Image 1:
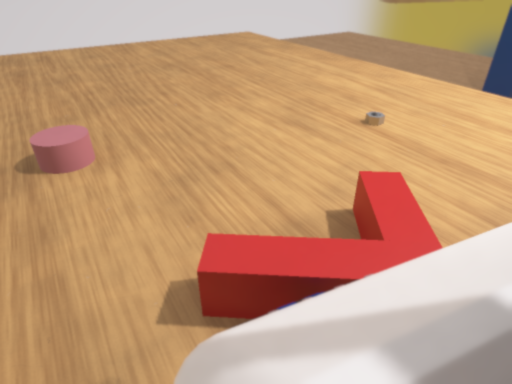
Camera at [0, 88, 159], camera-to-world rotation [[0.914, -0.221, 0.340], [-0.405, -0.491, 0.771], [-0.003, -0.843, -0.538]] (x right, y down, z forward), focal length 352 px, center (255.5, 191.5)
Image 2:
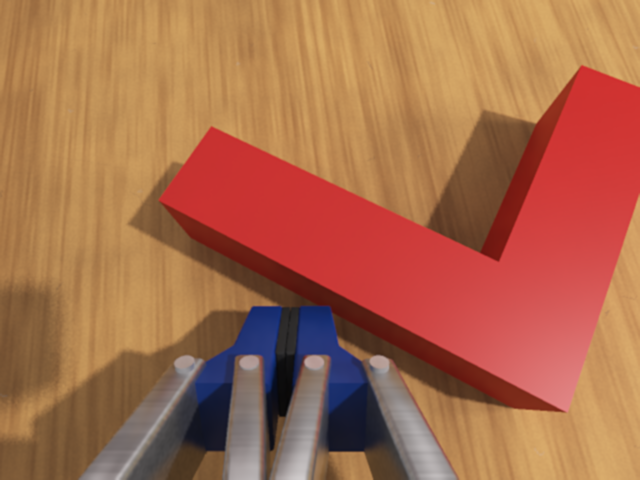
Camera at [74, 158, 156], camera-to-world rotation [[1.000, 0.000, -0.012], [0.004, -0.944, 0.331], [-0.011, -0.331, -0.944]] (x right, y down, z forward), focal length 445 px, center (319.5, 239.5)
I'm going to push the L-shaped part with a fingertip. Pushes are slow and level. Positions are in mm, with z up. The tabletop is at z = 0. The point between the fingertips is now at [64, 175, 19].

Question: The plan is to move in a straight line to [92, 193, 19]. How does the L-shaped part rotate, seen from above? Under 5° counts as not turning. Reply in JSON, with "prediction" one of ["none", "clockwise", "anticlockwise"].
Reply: {"prediction": "none"}
